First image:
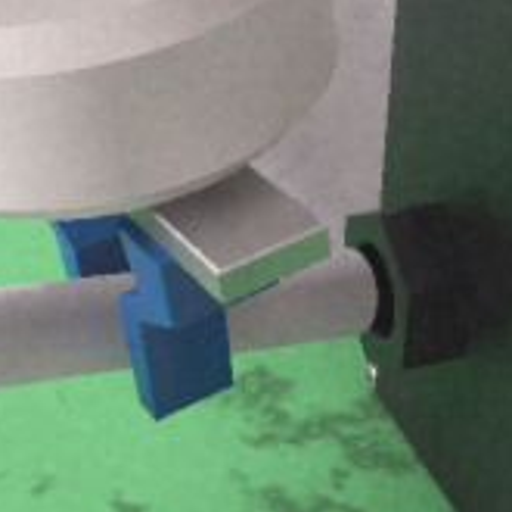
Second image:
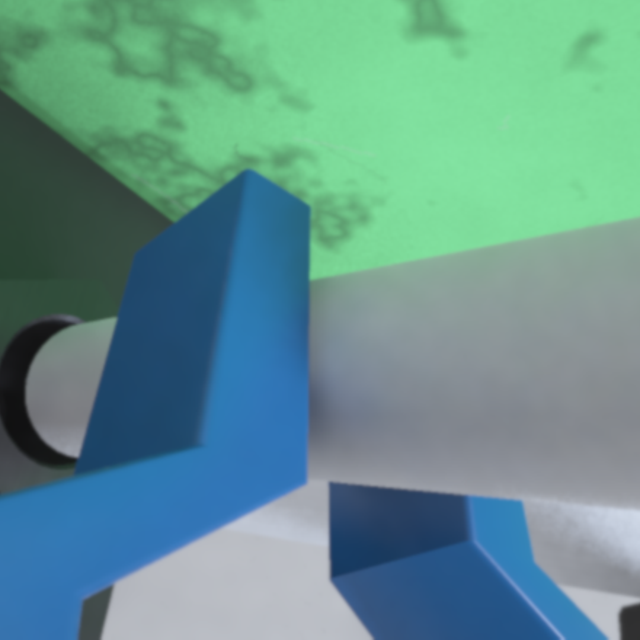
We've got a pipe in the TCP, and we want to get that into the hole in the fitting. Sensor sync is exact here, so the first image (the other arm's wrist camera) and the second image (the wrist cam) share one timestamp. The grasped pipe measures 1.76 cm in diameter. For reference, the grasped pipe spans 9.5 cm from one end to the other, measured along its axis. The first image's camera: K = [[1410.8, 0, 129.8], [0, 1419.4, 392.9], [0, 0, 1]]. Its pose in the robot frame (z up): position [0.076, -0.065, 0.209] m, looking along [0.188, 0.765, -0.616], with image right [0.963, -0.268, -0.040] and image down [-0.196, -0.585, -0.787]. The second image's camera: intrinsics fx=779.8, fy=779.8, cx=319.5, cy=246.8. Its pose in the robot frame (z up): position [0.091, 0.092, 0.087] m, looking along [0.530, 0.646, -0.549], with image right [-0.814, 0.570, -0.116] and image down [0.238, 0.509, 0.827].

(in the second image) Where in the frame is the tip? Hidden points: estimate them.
(91, 389)

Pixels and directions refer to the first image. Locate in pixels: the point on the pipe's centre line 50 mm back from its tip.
(128, 321)

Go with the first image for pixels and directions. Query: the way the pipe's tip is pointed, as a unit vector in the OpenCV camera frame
[0.89, -0.14, 0.44]

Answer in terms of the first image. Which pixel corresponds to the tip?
(350, 292)

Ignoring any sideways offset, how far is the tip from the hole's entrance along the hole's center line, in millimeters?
4.5 mm

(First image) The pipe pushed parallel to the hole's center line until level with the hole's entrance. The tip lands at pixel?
(371, 288)

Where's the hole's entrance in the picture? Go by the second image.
(64, 390)

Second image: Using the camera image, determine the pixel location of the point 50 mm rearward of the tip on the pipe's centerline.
(350, 376)

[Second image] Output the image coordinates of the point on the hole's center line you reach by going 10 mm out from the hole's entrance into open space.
(114, 379)

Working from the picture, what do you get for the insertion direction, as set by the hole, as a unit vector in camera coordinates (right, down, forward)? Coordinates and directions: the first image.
[0.96, -0.20, 0.19]

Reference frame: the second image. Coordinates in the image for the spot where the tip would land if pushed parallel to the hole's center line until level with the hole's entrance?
(69, 394)

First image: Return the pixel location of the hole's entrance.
(372, 291)

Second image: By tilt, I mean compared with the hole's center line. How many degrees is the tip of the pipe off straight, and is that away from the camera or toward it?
15°, away from the camera

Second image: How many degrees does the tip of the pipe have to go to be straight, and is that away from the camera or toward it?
15°, toward the camera

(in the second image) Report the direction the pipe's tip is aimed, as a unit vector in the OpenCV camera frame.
[-0.66, 0.16, 0.73]

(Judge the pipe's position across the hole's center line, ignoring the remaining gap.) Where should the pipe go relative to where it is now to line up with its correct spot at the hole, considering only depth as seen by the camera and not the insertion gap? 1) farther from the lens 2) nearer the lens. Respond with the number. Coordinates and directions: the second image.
2

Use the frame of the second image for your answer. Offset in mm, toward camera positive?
-0.7 mm

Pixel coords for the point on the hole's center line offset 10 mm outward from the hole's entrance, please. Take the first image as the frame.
(326, 300)

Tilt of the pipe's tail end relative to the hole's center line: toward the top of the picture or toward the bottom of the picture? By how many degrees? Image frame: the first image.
up, 3 deg

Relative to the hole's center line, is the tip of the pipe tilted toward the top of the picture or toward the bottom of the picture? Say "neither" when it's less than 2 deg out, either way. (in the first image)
down

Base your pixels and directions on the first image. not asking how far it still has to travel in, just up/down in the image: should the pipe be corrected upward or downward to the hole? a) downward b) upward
a
